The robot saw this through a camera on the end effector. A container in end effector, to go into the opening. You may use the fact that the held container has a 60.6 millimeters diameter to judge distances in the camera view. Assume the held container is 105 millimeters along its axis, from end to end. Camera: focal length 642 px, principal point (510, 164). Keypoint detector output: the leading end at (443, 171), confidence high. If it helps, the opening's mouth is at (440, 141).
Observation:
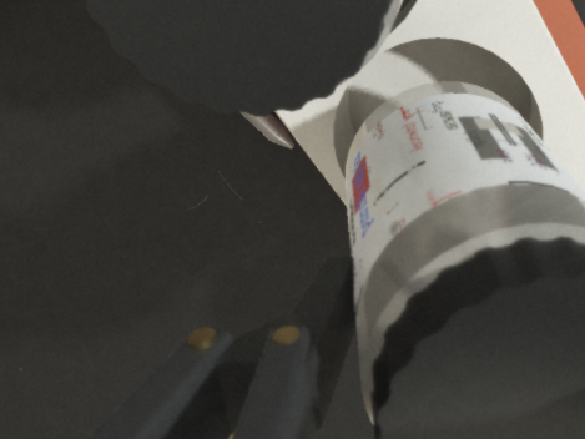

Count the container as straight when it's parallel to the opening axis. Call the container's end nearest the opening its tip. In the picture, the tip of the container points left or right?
left
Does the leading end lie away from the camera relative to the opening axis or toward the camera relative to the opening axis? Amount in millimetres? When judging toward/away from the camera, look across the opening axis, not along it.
Away, 6 mm
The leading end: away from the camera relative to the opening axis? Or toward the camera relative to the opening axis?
Away
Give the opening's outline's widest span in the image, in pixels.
210 px
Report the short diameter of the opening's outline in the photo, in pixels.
193 px
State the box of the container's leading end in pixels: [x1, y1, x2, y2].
[351, 86, 528, 249]
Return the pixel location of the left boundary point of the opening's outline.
(333, 138)
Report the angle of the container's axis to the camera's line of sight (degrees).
26°
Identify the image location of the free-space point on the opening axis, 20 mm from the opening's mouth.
(439, 165)
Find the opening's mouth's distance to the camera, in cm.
21.3 cm
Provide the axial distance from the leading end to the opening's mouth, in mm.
12 mm
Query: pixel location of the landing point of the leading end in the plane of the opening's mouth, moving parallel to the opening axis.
(443, 157)
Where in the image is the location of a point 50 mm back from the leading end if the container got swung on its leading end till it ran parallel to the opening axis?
(441, 255)
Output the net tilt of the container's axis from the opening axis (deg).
10°
